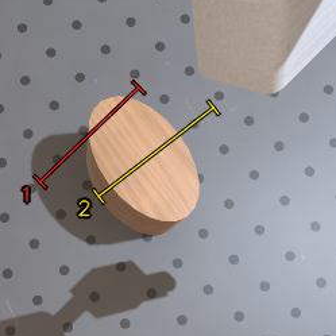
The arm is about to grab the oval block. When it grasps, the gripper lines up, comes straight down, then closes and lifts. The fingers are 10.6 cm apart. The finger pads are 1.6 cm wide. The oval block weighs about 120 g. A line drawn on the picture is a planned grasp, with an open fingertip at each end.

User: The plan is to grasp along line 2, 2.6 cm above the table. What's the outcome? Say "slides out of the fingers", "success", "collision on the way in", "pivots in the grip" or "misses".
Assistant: success
